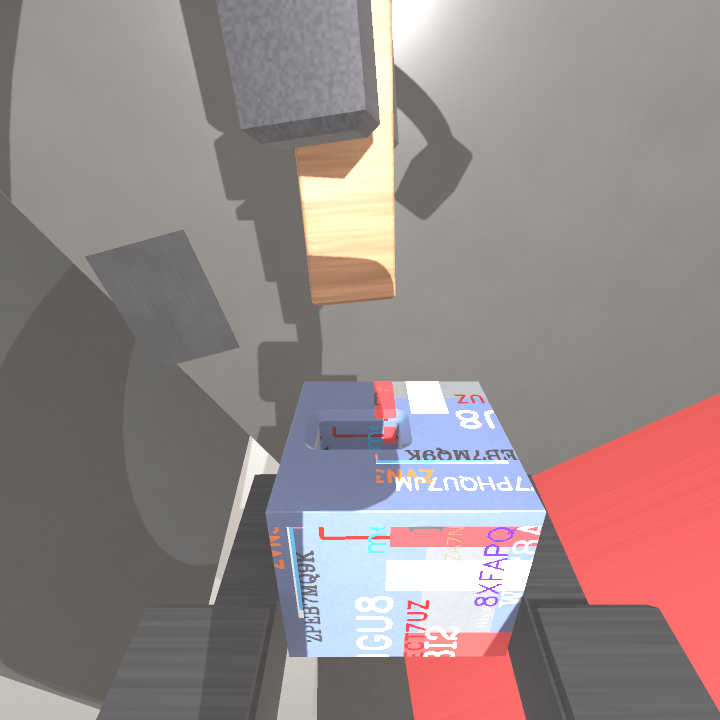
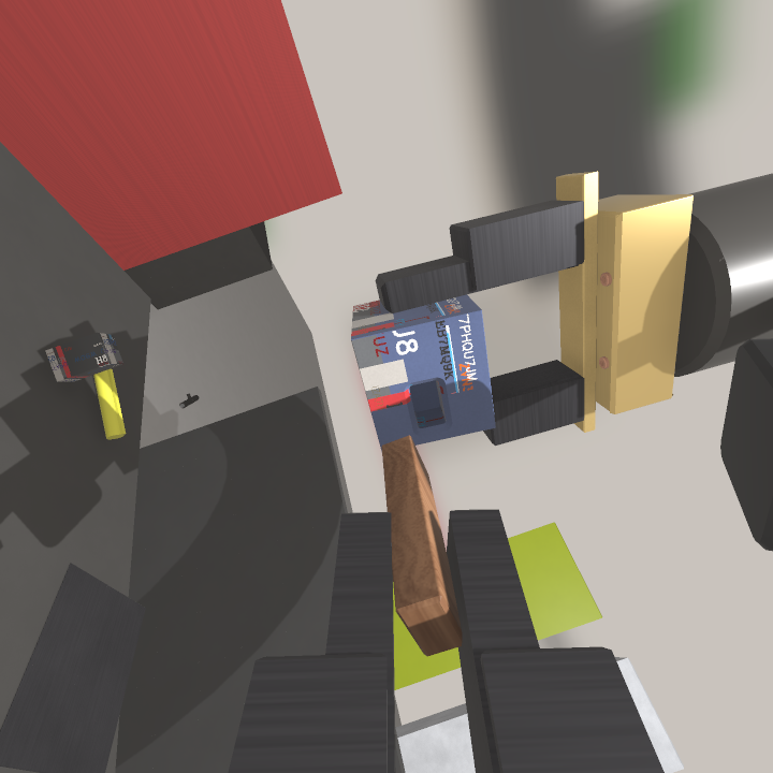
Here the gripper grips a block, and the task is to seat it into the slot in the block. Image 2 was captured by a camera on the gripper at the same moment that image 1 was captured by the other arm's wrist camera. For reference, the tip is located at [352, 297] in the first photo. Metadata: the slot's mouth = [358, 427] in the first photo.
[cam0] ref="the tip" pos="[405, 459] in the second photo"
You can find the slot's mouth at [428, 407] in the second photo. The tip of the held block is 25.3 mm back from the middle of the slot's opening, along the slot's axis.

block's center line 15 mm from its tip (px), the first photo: [347, 221]
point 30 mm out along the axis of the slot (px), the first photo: [356, 289]
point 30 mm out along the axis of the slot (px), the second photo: [443, 457]
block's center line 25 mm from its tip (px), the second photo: [415, 522]
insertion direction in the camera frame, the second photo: [-0.07, -0.44, 0.89]
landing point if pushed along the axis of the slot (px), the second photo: [398, 417]
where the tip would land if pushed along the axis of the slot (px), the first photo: [354, 399]
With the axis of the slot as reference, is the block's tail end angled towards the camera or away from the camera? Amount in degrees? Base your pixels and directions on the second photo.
2 deg away
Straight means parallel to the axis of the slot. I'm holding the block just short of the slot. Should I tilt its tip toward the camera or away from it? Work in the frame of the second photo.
Away from the camera.
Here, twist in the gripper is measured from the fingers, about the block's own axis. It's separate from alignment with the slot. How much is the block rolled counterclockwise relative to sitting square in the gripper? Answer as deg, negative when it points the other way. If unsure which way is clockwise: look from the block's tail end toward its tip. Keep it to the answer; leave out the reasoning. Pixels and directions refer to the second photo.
+20
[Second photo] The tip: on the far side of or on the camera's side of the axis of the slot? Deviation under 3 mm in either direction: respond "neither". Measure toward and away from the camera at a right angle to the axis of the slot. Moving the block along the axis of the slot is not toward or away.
neither
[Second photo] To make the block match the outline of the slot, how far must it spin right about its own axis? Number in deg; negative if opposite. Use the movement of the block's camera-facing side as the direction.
+10
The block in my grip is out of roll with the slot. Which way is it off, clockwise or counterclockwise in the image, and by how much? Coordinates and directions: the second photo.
Counterclockwise, by 10°.
